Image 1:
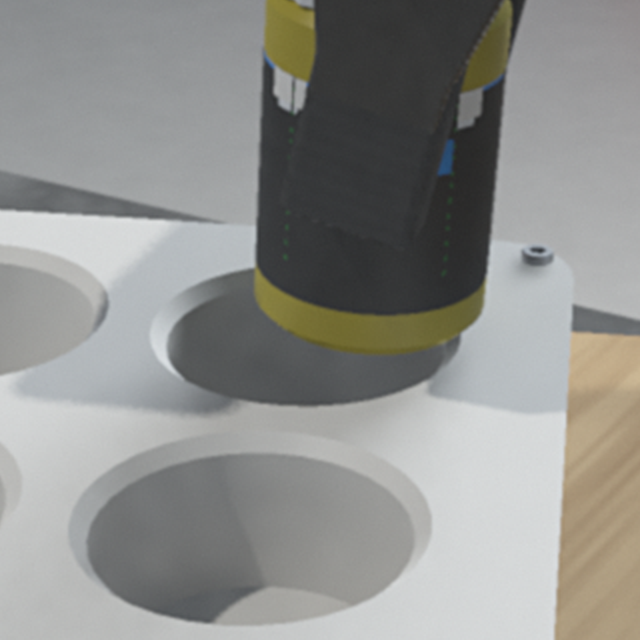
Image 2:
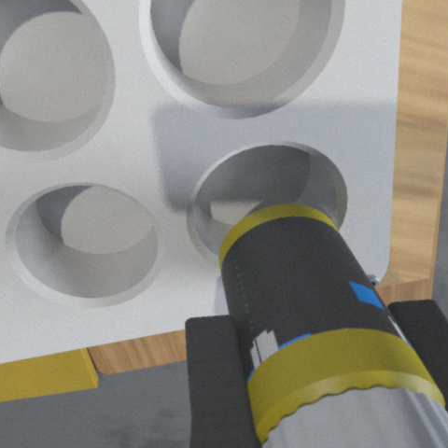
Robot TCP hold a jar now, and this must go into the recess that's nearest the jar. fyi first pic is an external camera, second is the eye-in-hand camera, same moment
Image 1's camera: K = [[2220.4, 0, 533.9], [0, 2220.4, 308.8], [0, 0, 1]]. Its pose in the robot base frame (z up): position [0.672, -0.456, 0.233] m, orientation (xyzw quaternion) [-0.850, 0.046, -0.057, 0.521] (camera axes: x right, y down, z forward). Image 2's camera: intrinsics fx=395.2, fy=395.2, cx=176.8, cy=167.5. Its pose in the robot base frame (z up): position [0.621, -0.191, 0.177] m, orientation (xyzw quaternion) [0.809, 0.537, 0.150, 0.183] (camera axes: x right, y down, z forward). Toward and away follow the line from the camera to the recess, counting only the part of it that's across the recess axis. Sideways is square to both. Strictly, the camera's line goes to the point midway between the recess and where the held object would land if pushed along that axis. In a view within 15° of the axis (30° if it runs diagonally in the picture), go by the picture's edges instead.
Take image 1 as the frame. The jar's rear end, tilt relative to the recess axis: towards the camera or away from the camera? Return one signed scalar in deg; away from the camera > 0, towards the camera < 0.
-1
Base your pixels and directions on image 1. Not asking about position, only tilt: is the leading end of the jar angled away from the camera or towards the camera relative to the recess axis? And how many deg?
Away, 1°
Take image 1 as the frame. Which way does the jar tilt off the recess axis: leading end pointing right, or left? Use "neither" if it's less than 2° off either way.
Left
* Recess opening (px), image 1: (306, 330)
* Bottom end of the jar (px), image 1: (369, 306)
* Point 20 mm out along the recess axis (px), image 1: (307, 195)
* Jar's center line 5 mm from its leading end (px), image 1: (371, 273)
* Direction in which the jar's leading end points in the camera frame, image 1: [-0.09, 0.88, 0.46]
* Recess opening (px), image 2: (266, 214)
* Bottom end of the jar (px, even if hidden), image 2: (276, 248)
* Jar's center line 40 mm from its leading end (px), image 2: (338, 404)
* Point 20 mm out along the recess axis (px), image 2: (290, 267)
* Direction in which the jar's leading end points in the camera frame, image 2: [-0.05, -0.50, 0.87]
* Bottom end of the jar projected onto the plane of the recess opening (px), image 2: (272, 239)
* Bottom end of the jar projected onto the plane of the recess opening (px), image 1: (368, 331)
